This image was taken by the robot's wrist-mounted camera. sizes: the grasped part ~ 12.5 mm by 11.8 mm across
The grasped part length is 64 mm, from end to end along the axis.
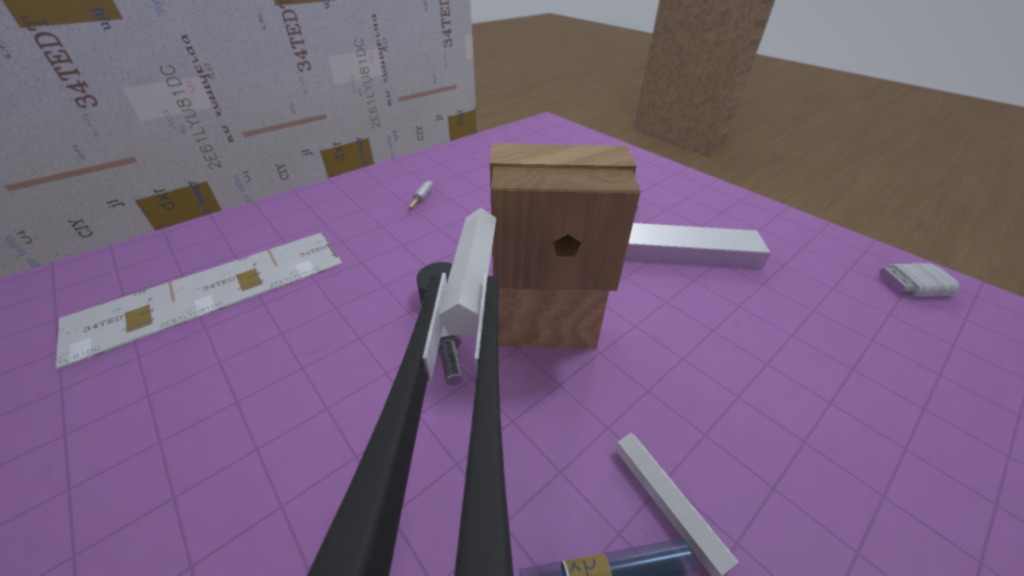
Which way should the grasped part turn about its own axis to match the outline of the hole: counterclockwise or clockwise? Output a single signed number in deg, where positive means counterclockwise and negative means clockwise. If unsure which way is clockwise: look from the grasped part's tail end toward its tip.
-1
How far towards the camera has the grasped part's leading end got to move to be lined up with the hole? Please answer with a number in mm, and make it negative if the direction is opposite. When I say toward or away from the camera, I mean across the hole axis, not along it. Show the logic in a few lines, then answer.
Tip at (481, 222), hole at (566, 246)
Gap along the axis ≈ 6.5 mm
Pushed straight in, it lands at (482, 213)
Its miss has a component of 33.2 px towards the camera
Scale that way ≈ 1.91 px/mm
Offset = 33.2 / 1.91 = 17.4 mm
Final answer: -17.4
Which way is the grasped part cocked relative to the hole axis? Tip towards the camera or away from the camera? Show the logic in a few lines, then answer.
If it were straight, the grasped part would be seen about 33° from end-on
It's seen about 27° from end-on
Its tail end leans 33 - 27 = 6° towards the camera, so its tip points away from the camera
Final answer: away
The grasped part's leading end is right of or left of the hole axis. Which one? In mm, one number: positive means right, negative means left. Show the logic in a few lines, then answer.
Tip at (481, 222), hole at (566, 246)
Gap along the axis ≈ 6.5 mm
Pushed straight in, it lands at (482, 213)
Its miss has a component of 84.0 px left
Scale that way ≈ 2.28 px/mm
Offset = 84.0 / 2.28 = 36.8 mm
Final answer: -36.8
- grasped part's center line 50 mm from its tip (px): (466, 293)
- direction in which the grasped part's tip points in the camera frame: [0.03, -0.57, 0.82]
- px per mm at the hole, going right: 2.2
